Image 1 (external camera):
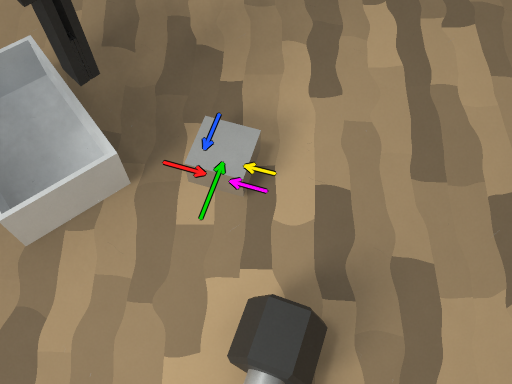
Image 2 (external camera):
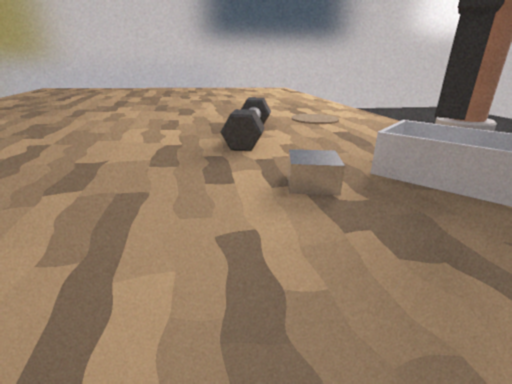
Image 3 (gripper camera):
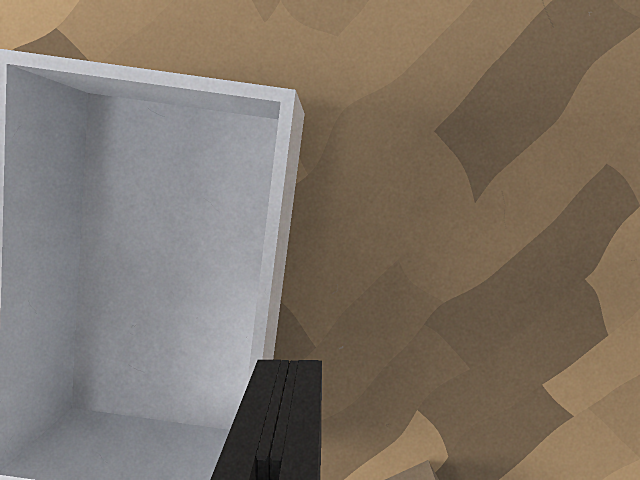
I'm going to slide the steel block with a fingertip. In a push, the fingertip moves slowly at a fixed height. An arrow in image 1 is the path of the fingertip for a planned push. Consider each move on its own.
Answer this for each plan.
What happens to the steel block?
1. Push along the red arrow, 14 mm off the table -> It slides, and turns counterclockwise by about 35° (seen from above).
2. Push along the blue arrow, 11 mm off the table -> It slides, and turns counterclockwise by about 35° (seen from above).
